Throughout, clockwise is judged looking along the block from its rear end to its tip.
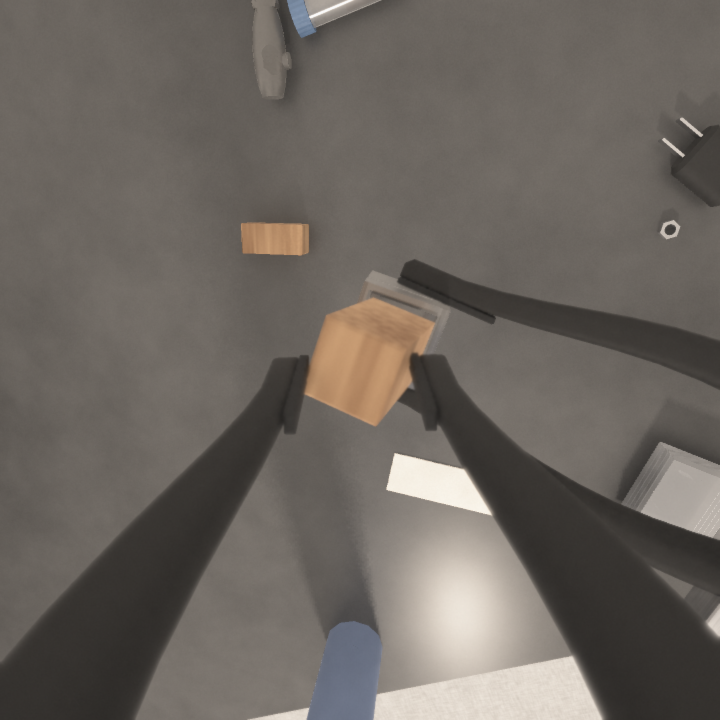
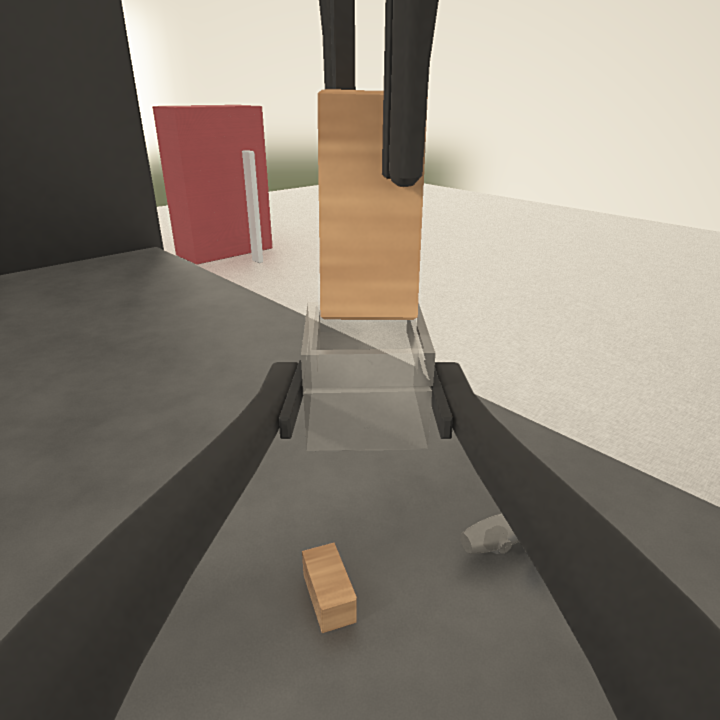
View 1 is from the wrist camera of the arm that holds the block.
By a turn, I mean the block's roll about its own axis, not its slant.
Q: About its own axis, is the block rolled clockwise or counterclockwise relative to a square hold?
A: Clockwise
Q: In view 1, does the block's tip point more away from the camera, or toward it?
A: Away
